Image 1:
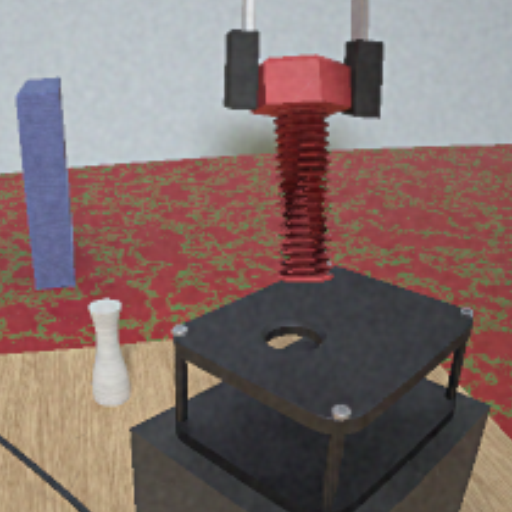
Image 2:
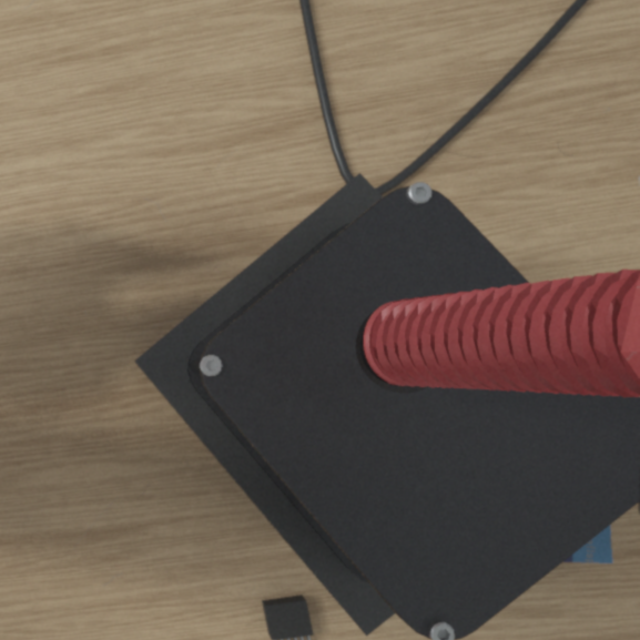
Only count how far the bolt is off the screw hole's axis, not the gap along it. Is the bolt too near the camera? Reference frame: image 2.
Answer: Yes
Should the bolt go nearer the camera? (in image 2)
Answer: No
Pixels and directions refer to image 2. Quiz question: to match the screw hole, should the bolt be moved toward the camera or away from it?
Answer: Away from it
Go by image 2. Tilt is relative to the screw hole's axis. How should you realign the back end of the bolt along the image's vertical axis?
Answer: Tilt it up
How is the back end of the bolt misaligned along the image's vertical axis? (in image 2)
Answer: Tilted down
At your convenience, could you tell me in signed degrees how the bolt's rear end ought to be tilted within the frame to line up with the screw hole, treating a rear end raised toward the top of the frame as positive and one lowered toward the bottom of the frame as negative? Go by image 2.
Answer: +2°
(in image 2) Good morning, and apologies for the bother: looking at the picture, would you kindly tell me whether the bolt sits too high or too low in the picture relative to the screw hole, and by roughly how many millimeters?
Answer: Too high, by 1.3 mm
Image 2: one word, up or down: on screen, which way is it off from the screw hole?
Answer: up
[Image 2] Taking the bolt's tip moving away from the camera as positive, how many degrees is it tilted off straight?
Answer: -18°
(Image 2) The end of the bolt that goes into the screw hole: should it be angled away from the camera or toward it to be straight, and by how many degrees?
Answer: Away from the camera, 18°
